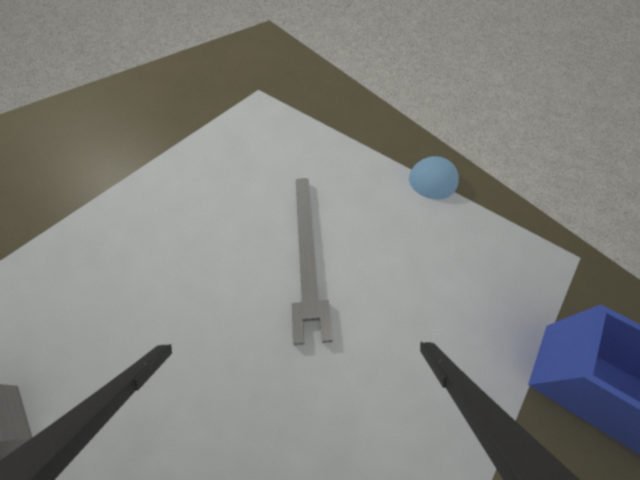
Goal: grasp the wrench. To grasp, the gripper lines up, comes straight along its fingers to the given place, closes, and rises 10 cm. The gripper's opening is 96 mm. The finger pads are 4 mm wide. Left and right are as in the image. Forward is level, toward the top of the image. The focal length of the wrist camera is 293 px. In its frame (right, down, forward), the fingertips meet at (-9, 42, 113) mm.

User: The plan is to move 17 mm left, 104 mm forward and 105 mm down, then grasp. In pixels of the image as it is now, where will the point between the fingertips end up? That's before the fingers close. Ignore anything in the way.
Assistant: (291, 246)

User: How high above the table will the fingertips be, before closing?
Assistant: 15 mm

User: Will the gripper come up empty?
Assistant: Yes.

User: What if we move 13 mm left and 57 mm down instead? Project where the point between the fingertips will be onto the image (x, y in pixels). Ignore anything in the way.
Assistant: (279, 367)

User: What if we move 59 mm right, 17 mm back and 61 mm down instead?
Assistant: (413, 402)

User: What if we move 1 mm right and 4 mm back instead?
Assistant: (297, 357)

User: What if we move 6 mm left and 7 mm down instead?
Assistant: (281, 350)
